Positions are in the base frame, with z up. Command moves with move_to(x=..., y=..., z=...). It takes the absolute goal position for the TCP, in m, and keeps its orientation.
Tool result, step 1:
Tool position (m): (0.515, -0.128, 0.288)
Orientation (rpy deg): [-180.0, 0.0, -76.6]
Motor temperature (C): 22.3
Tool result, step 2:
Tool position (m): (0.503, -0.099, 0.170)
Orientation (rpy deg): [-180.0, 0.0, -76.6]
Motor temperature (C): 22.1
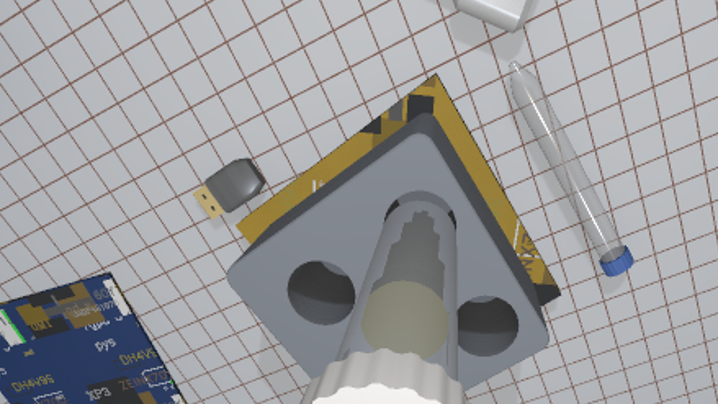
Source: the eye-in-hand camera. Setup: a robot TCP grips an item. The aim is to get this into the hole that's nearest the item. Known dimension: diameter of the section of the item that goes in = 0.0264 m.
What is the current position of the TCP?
(0.503, -0.099, 0.170)
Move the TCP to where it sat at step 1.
move_to(x=0.515, y=-0.128, z=0.288)
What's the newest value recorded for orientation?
[-180.0, 0.0, -76.6]
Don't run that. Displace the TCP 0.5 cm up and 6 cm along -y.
move_to(x=0.503, y=-0.159, z=0.175)
